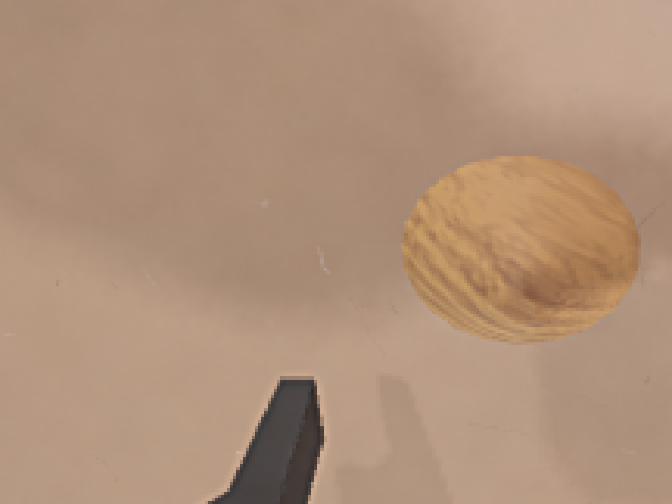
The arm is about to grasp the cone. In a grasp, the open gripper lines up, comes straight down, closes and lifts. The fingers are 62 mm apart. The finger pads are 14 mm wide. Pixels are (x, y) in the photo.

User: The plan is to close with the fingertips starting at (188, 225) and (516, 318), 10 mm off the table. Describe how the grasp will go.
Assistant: A finger hits the cone on the way in.
